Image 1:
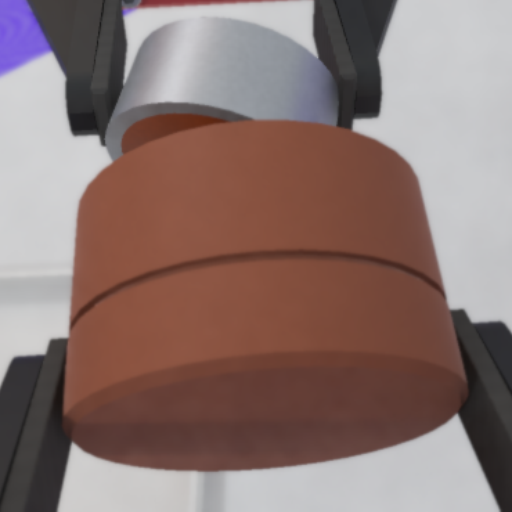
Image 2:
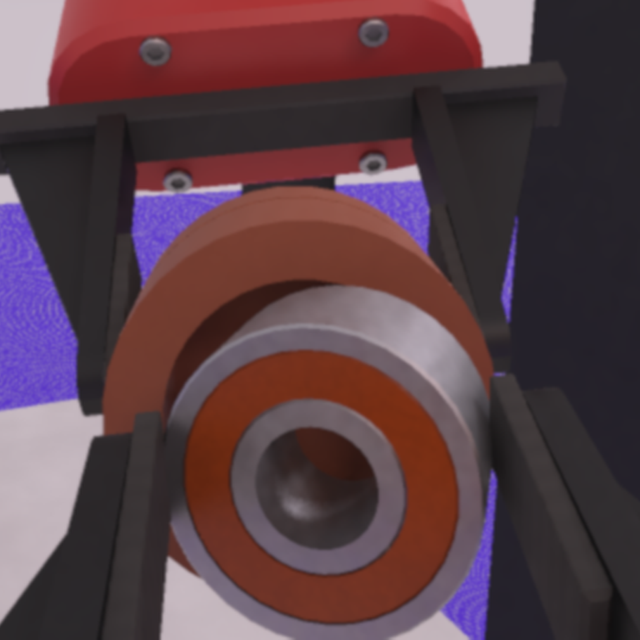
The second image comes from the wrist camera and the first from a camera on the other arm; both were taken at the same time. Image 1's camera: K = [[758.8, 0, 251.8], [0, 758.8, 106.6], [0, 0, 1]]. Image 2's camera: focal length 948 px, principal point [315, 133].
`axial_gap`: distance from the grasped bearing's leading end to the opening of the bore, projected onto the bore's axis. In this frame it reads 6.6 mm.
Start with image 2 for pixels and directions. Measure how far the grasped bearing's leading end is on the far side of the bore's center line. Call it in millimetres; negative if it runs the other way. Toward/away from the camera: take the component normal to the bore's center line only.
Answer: -0.6
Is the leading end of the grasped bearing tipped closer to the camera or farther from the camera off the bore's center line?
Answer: Farther
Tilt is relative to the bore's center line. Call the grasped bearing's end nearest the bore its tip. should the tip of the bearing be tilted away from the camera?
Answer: no
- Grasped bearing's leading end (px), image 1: [213, 169]
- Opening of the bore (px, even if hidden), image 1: [250, 218]
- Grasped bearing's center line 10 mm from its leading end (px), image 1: [231, 105]
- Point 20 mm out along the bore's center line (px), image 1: [239, 87]
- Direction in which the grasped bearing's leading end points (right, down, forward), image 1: [-0.22, 0.80, -0.56]
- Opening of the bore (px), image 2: [302, 415]
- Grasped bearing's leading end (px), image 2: [347, 427]
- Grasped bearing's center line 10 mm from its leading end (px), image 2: [324, 472]
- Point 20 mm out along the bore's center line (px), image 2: [313, 509]
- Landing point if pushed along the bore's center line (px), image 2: [341, 401]
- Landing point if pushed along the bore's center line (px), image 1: [215, 217]
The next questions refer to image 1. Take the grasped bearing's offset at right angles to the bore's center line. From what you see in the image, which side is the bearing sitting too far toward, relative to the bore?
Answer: The left
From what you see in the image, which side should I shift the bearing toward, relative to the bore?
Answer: The right
